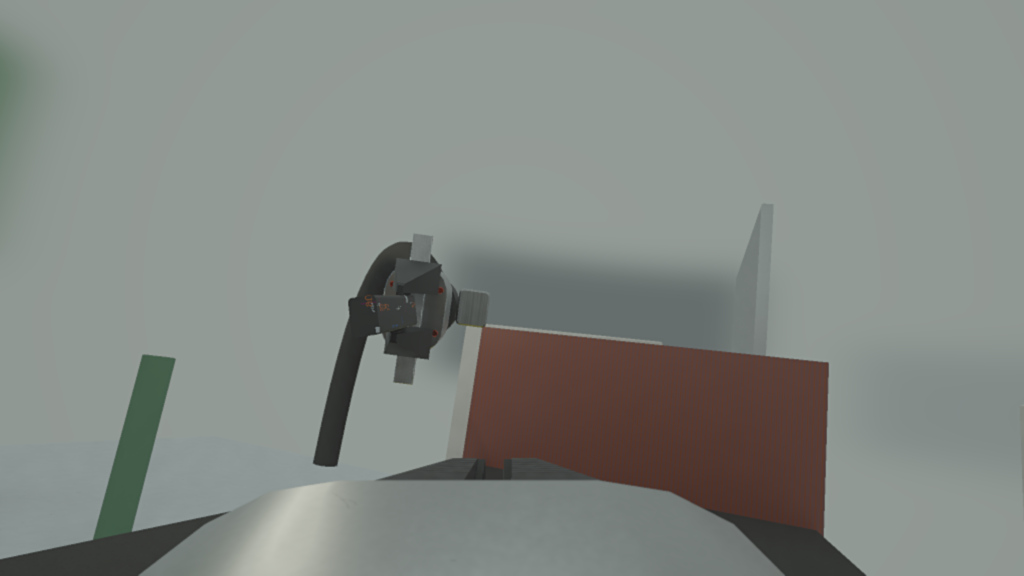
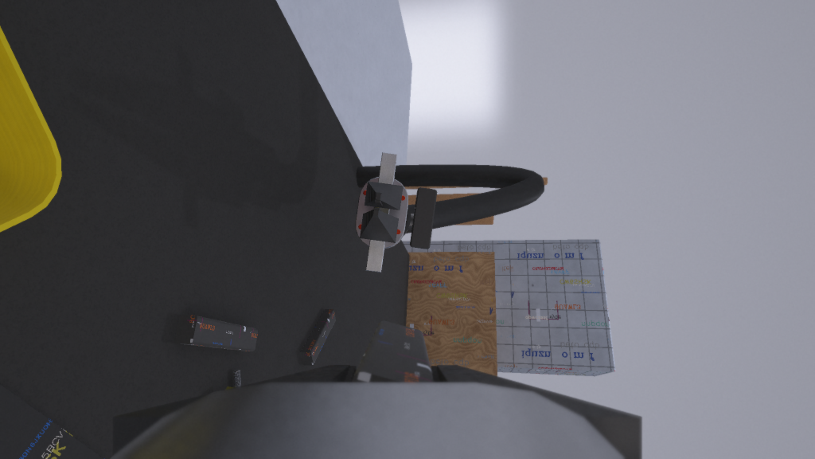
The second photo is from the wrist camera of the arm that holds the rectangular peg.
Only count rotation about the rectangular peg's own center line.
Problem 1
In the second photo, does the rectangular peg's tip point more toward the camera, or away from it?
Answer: away

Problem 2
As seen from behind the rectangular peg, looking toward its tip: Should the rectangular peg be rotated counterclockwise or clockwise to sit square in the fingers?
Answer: counterclockwise

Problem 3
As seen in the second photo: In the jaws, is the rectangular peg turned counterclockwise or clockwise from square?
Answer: clockwise

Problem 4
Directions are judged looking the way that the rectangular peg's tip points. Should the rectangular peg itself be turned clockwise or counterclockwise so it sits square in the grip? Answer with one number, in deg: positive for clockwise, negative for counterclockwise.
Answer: -15

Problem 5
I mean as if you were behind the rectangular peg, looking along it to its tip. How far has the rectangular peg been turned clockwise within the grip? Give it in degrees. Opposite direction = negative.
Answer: 15
